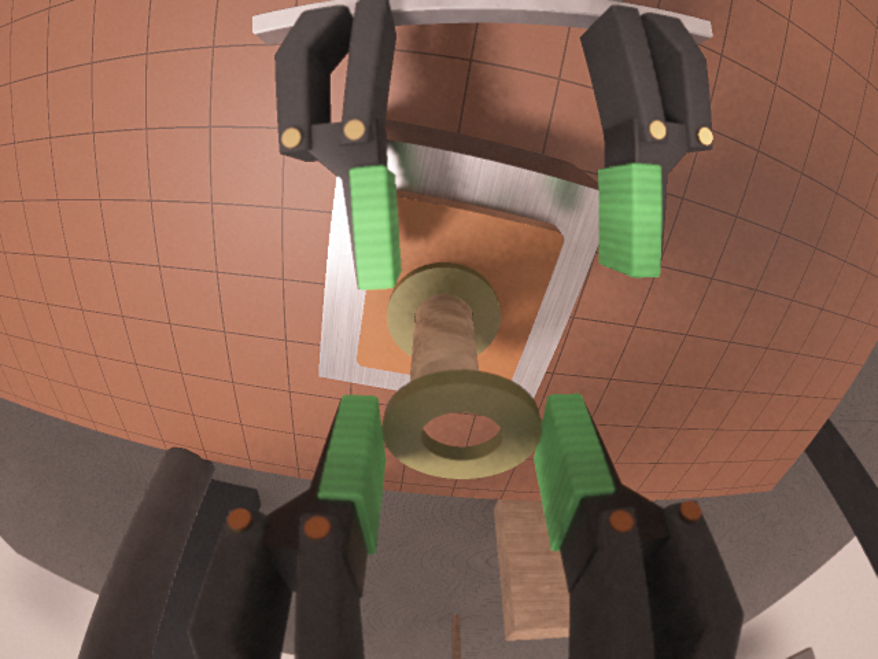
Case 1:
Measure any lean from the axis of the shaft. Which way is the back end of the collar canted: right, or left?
It's canted left.
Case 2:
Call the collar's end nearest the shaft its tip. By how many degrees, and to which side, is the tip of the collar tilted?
2.6° to the right
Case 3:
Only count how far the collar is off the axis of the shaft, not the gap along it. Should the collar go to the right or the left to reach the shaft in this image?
The left
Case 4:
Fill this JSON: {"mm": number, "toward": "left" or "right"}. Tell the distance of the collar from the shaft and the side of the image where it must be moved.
{"mm": 4, "toward": "left"}
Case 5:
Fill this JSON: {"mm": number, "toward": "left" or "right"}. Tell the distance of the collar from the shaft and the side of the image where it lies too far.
{"mm": 4, "toward": "right"}
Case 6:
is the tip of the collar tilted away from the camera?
no
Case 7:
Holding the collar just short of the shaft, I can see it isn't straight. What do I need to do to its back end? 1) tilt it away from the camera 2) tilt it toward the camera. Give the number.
2
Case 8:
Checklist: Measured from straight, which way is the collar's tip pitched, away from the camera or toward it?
The tip is pitched 6.3° toward the camera.
